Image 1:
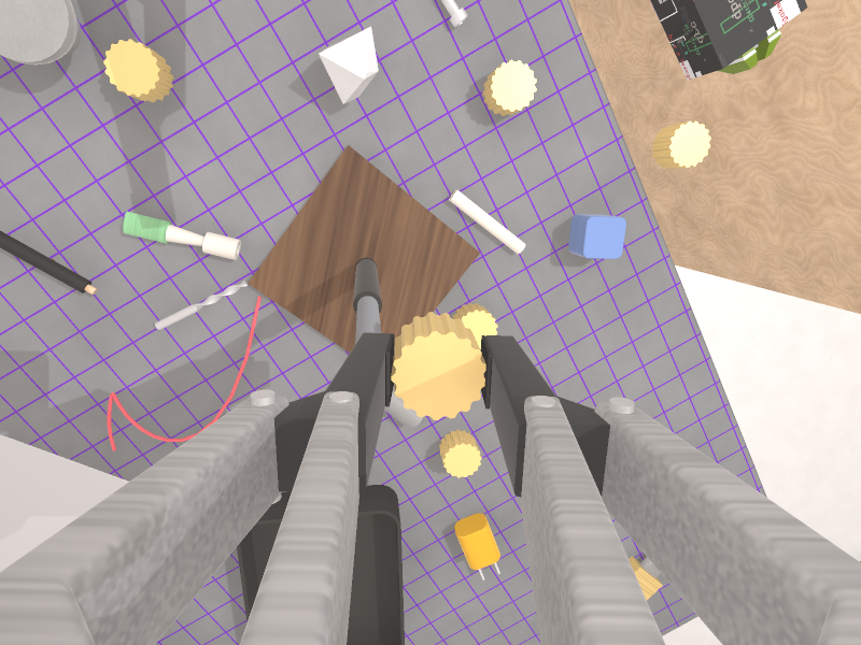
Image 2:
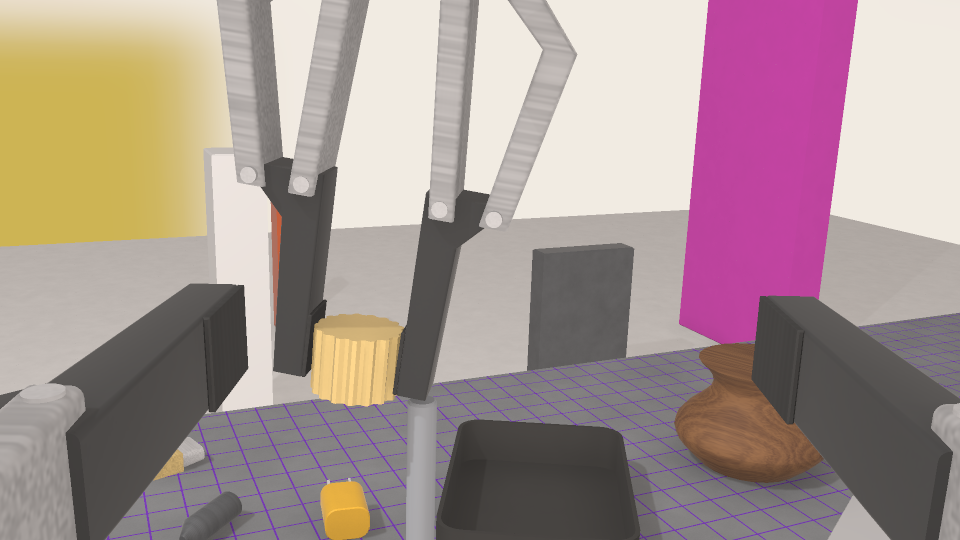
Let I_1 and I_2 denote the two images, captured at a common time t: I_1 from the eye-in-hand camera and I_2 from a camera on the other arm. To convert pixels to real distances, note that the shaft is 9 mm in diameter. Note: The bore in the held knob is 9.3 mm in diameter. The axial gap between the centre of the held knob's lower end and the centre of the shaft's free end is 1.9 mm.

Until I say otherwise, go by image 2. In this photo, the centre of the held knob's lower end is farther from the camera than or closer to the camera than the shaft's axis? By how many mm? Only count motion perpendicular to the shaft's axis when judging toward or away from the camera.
4.2 mm farther
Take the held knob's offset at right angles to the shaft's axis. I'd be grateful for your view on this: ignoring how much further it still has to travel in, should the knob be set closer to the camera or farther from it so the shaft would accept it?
closer
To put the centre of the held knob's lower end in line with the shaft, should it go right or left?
Right
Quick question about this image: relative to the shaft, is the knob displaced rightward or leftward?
It's displaced leftward.
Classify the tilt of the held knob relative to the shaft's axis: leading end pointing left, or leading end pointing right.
Left
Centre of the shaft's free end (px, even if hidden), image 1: [369, 352]
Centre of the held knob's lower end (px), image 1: [435, 352]
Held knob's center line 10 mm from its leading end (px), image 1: [437, 364]
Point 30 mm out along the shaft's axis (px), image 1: [370, 389]
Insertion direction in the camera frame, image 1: [-0.12, -0.27, 0.95]
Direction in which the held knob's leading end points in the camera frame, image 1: [-0.05, -0.29, 0.96]
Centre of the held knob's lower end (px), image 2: [355, 388]
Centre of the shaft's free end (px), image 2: [422, 399]
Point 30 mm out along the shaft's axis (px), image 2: [423, 304]
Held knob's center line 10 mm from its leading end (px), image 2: [357, 357]
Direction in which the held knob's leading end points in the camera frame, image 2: [-0.11, 0.97, 0.23]
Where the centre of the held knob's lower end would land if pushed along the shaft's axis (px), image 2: [355, 394]
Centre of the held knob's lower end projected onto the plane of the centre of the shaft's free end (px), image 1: [434, 350]
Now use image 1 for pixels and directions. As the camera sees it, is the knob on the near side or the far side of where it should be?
the far side
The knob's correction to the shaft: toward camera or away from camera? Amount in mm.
Toward camera, 4.4 mm.
